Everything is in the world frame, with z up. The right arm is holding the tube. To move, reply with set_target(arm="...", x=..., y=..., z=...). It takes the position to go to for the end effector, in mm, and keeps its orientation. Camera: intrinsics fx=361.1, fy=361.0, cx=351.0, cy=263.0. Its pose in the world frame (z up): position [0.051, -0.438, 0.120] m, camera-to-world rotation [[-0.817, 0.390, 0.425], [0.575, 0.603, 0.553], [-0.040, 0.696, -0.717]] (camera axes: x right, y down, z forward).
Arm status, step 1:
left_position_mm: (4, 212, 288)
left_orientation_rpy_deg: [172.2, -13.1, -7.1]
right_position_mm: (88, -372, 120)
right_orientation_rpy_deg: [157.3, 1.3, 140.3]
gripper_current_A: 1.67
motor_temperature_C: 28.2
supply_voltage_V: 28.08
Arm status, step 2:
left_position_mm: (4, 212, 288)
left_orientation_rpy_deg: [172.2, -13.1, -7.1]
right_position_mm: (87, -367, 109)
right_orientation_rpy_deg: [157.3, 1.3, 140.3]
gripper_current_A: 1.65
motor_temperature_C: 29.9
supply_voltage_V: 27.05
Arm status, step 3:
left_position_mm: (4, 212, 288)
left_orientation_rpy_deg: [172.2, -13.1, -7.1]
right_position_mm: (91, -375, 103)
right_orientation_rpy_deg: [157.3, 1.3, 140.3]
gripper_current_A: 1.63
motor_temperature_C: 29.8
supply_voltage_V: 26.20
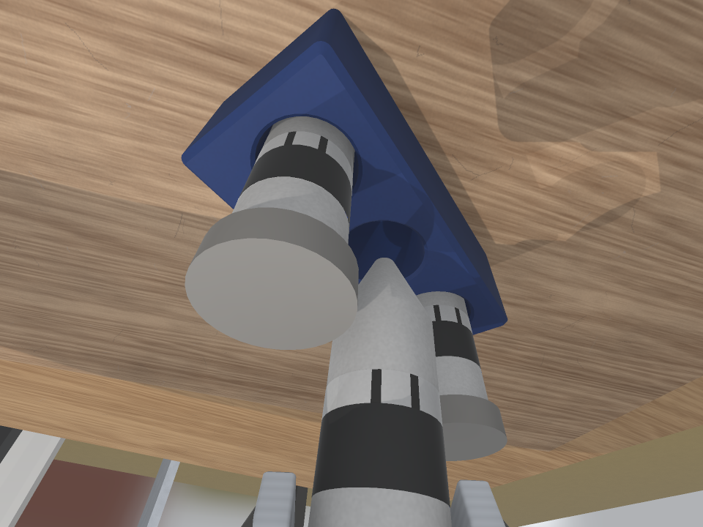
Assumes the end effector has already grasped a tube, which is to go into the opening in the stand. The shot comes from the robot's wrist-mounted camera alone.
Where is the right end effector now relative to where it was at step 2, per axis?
(4, -8, -6)

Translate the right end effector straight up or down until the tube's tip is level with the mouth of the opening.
set_target(arm="right", x=91, y=-375, z=95)
